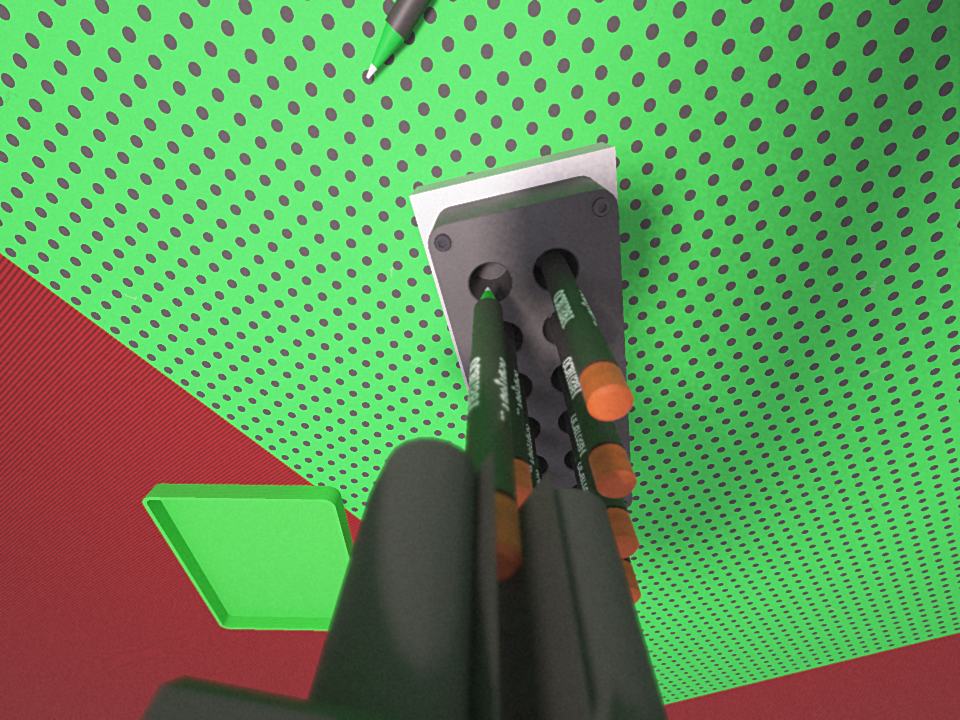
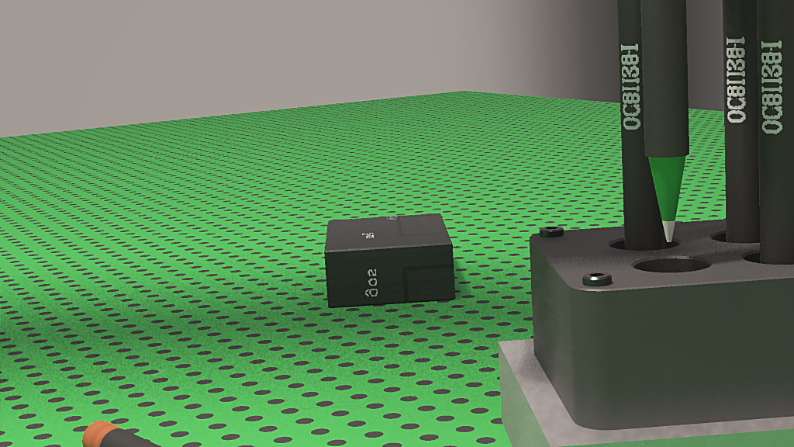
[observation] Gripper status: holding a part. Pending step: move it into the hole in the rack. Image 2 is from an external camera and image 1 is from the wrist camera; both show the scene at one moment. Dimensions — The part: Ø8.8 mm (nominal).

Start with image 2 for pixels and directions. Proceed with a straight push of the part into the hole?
Yes. It's lined up and straight, so push it straight in.

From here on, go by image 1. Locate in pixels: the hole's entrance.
(490, 284)

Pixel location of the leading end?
(487, 288)

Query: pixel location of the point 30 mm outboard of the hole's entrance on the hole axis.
(491, 323)

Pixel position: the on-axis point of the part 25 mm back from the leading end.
(488, 321)

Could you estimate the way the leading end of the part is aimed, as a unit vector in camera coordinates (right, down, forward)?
[0.01, -0.53, 0.85]

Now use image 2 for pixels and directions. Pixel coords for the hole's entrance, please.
(671, 264)

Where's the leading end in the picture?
(669, 241)

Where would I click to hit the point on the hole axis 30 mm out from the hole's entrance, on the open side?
(668, 117)

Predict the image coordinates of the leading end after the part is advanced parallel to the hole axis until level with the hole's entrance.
(669, 265)

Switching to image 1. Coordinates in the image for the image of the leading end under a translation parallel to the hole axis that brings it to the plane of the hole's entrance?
(487, 283)
